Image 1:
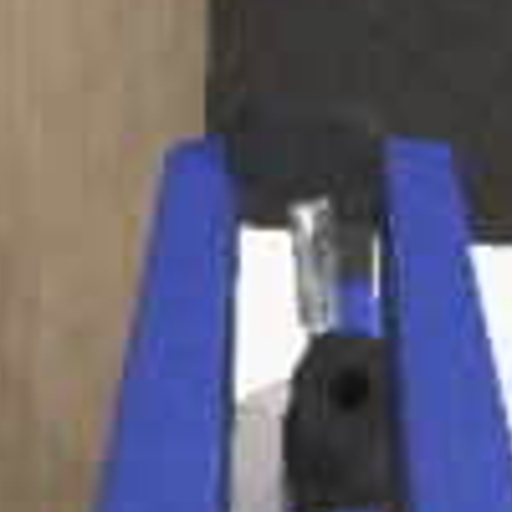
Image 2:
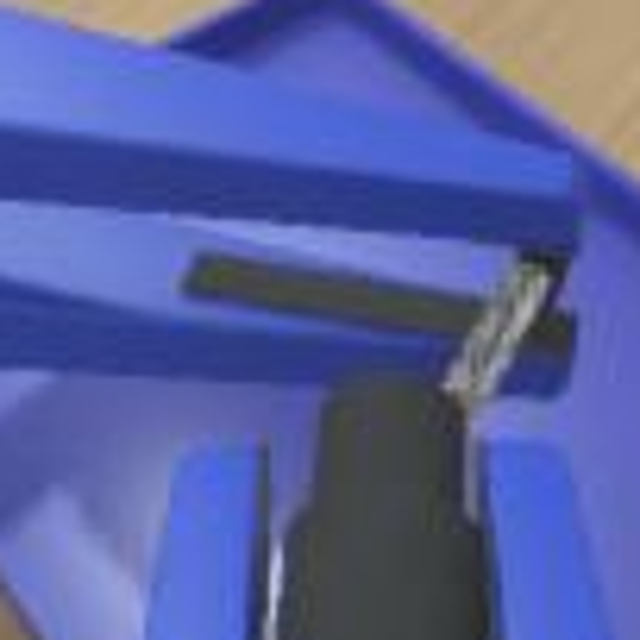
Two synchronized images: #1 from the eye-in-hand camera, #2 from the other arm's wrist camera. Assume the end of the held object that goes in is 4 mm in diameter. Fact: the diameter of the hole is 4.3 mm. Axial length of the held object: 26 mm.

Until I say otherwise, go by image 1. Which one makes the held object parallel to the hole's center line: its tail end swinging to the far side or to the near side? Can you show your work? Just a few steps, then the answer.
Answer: If it were straight, the held object would be seen about 23° from end-on
It's seen about 43° from end-on
Its tail end leans 43 - 23 = 20° to the far side, so its tip points to the near side
Answer: near side
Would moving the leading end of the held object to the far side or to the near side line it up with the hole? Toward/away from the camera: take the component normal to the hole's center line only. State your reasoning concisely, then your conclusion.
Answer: Image 1: tip at (317, 318), hole at (349, 389)
Image 2: tip at (460, 401), hole at (393, 419)
Let g be the gap along the axis, d the offset away from image 1's camera, and s the offset to the right in image 1
s ≈ -2.4 mm
In image 1 it looks 6.5 mm out along the axis: 0.34 g + 0.94 d + 0.02 s = 6.5
In image 2 it looks 1.8 mm out along the axis: 0.76 g + 0.65 s = 1.8
Solving: g = 4.4 mm, d = 5.4 mm
Answer: near side
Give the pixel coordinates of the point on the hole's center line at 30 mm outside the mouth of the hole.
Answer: (340, 251)
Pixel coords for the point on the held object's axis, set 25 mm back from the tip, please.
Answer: (303, 113)
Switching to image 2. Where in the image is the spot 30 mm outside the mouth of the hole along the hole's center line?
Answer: (409, 170)
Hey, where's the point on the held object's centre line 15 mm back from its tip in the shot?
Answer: (524, 283)
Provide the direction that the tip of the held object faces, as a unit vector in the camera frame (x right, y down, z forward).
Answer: [-0.42, 0.59, -0.69]
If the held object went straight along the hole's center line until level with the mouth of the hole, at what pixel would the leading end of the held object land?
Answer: (459, 444)
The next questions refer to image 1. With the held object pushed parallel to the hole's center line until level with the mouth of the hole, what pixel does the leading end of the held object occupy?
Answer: (319, 336)
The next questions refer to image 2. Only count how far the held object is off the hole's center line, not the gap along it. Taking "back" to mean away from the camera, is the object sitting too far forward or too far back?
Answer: too far back
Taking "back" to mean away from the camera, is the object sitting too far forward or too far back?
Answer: too far back
